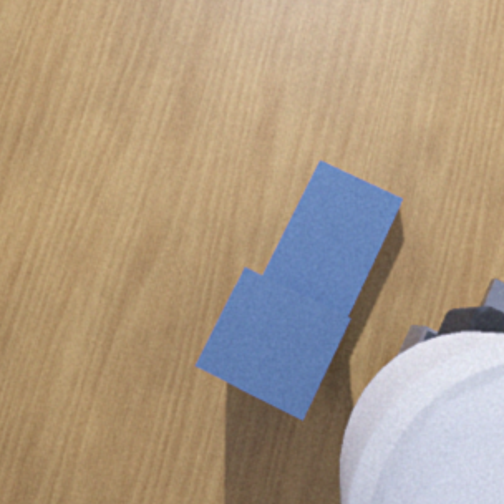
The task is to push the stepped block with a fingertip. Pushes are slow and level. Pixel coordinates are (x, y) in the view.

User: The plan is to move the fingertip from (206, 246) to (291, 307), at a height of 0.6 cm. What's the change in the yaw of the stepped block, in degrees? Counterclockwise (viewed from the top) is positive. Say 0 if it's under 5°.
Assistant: 0
